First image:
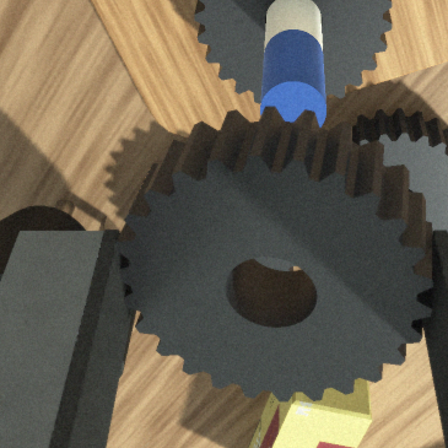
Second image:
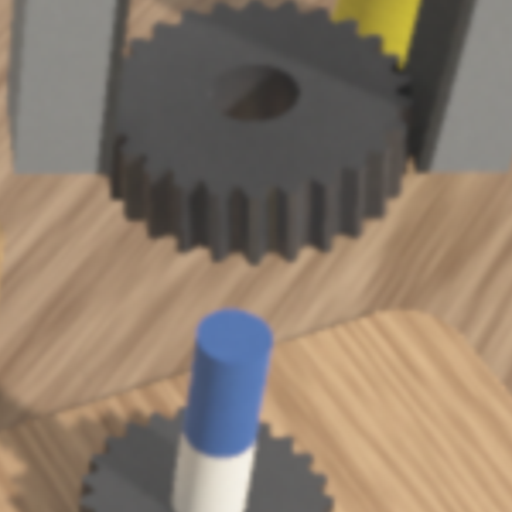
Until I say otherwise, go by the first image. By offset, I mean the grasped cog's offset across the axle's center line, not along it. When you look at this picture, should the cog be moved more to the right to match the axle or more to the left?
right
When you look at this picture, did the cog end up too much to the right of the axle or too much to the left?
left
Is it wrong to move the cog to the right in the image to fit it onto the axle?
No
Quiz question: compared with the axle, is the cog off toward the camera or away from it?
Away from it
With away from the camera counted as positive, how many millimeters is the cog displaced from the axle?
0.6 mm
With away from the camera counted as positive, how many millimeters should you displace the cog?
-0.6 mm
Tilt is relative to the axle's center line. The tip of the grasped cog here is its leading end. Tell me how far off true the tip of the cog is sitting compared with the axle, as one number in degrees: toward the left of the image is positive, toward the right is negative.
-7°
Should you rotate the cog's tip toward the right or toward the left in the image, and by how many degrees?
Toward the left, 7°
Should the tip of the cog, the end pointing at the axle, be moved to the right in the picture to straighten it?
No
